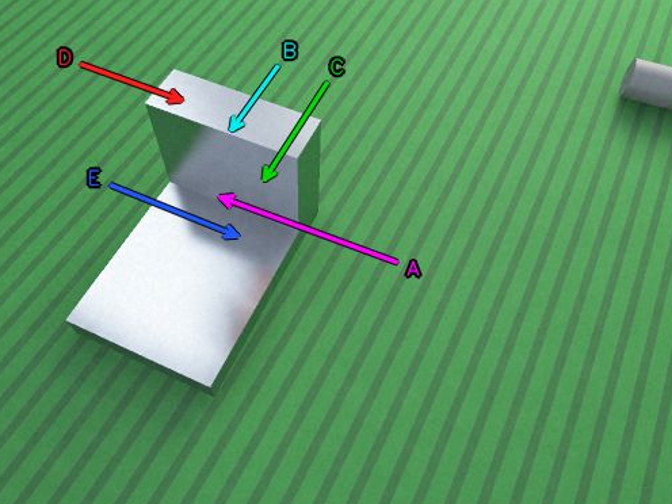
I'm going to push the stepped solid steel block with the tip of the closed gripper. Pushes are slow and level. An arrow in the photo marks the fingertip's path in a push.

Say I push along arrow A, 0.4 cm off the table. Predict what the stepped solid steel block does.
It slides, and turns counterclockwise by about 35° (seen from above).
